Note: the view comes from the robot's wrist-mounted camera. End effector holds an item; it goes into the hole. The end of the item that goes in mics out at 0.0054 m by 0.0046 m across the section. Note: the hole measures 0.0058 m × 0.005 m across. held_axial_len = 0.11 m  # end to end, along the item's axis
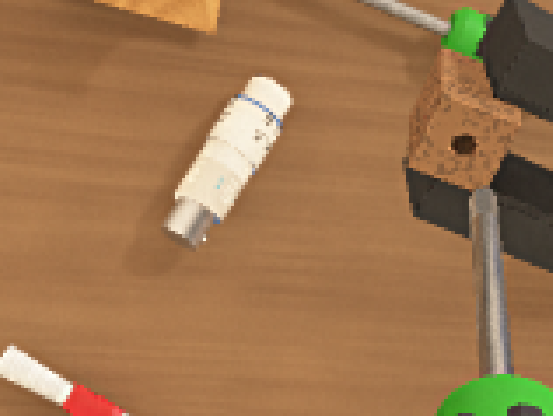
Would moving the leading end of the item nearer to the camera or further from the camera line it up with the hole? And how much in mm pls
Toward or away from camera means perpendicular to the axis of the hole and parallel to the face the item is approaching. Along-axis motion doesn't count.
Further, 5.5 mm
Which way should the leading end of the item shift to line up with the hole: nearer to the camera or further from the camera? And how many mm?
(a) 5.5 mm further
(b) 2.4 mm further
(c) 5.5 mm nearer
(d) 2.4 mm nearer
a
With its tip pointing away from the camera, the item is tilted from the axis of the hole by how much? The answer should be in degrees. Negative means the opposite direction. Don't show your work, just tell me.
2
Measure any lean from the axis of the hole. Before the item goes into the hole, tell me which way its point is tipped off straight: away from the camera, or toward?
Away
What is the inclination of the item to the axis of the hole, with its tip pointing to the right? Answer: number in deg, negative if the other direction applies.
0
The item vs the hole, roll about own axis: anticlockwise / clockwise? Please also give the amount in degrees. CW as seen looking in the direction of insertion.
Can't tell exactly from this view: somewhere between 18 degrees clockwise and 20 degrees anticlockwise. A closer look or another angle would help.
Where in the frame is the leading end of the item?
(483, 197)
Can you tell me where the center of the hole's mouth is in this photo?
(464, 146)
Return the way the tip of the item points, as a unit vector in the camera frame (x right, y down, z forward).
[0.01, -0.63, 0.78]
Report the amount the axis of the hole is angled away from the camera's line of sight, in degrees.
30 degrees
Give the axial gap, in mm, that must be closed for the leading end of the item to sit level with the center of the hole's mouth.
29.7 mm
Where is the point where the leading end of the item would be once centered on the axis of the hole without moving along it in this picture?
(468, 222)
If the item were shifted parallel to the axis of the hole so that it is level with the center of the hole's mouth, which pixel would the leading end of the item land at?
(477, 123)
